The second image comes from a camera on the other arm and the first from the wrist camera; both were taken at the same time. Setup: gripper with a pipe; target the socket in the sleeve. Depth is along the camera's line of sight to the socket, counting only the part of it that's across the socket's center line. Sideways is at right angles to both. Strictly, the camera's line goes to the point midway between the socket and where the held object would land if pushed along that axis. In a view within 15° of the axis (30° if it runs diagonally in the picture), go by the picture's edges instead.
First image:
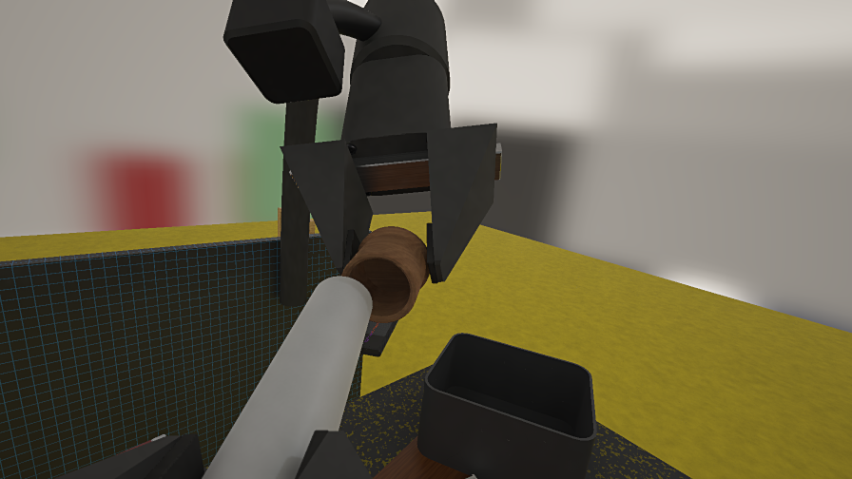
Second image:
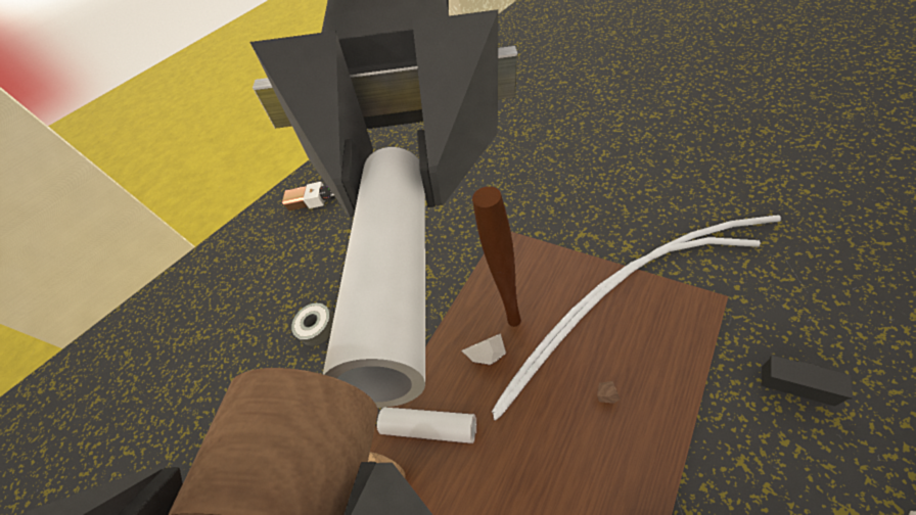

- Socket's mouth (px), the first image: (377, 289)
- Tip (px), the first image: (342, 302)
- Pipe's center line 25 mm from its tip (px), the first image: (319, 356)
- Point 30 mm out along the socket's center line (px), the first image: (343, 347)
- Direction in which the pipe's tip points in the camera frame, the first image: [0.02, -0.37, 0.93]
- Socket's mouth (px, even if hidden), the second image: (307, 399)
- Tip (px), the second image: (374, 385)
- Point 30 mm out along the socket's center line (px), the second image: (350, 269)
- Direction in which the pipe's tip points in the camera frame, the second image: [0.06, 0.71, -0.71]
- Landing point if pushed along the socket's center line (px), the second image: (369, 408)
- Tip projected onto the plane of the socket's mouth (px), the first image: (347, 296)
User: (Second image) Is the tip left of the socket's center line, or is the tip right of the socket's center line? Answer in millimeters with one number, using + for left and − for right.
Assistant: -10.8
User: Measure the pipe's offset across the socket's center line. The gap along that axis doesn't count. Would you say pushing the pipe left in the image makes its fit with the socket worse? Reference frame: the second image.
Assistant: No
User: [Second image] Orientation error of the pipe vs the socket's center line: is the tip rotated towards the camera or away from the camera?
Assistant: Towards
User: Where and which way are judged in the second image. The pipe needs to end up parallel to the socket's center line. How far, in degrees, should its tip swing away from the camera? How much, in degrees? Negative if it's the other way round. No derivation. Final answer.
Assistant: 5.2
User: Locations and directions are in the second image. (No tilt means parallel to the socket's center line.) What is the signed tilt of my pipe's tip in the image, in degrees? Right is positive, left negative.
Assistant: 6.0°
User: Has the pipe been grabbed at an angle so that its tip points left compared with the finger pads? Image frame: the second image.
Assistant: Yes
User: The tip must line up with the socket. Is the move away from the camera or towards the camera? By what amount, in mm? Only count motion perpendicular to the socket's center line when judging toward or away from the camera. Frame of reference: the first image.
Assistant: 8.4 mm towards
